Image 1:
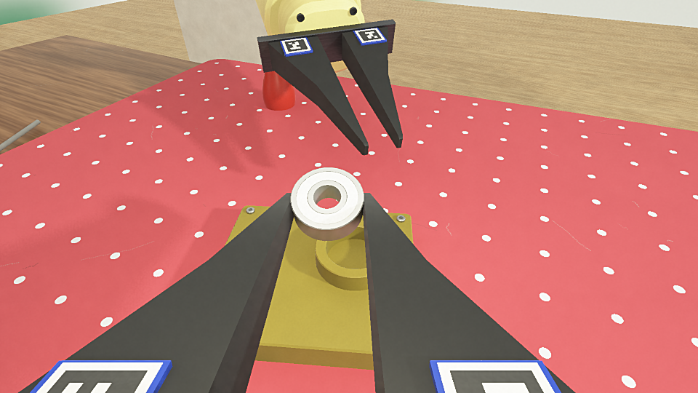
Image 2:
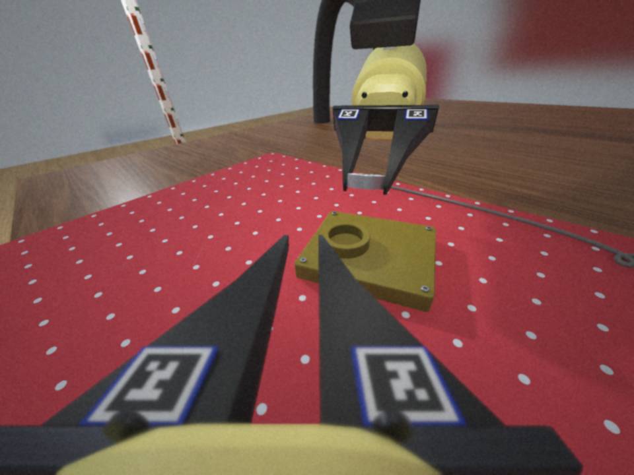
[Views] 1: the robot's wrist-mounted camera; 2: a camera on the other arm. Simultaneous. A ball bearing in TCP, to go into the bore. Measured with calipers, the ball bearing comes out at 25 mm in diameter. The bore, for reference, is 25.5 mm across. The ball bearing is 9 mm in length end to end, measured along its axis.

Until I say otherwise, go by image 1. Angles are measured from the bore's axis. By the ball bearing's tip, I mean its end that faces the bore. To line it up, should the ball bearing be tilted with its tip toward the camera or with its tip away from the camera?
Tilt it 19.8° with its tip toward the camera.
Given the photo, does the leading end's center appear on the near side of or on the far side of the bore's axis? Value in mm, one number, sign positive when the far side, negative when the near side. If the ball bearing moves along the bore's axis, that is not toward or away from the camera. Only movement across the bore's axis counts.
-12.3
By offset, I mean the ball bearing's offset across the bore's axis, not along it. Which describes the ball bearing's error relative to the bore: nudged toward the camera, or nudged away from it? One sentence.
It's nudged toward the camera.
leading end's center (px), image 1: [328, 209]
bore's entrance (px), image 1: [354, 245]
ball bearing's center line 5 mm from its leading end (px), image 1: [327, 202]
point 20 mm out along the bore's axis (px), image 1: [355, 211]
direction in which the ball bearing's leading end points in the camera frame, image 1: [0.00, 0.53, 0.85]
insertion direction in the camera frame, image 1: [0.00, 0.78, 0.62]
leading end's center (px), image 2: [365, 187]
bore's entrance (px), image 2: [345, 233]
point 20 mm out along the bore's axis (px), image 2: [346, 209]
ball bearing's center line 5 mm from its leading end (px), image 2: [365, 180]
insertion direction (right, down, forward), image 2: [0.05, 0.81, 0.58]
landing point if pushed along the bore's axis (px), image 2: [362, 226]
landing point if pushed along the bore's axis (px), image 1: [331, 267]
